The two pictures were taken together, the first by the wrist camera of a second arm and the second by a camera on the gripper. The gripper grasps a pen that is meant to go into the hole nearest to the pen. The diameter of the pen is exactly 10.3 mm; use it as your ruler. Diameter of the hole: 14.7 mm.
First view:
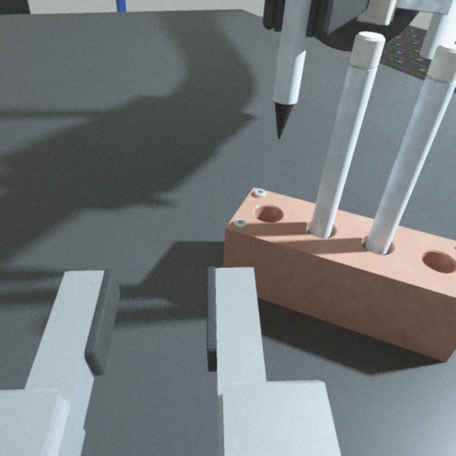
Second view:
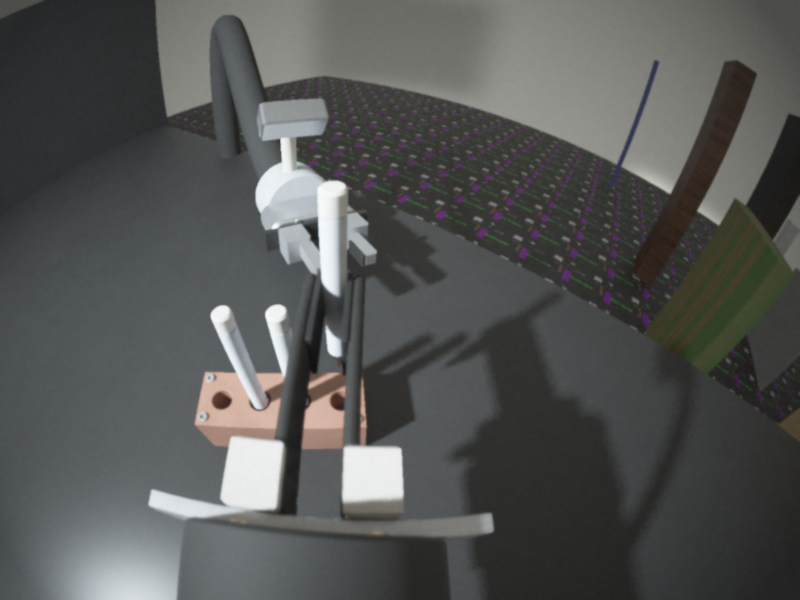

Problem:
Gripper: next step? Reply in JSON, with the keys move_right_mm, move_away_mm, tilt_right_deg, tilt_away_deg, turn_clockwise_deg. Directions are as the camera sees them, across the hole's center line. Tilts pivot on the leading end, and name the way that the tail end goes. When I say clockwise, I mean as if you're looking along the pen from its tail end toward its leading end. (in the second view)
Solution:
{"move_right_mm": -0.1, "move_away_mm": 0.0, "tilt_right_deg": 0, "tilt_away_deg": 0, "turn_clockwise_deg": 0}
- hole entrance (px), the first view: (268,213)
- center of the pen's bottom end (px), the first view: (278,138)
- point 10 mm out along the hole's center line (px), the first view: (270,196)
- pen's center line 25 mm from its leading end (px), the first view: (287,82)
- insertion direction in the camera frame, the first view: [-0.06, 0.78, 0.62]
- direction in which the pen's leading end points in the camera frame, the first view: [-0.06, 0.78, 0.62]
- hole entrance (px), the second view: (341,400)
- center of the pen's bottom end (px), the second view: (339,366)
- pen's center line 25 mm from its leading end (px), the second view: (337,339)
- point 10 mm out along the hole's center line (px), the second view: (340,393)
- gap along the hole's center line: 41 mm
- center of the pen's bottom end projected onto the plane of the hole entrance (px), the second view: (341,400)
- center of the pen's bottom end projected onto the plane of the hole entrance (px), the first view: (267,213)
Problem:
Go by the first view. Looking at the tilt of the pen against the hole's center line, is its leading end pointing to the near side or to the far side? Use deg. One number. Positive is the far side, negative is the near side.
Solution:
0
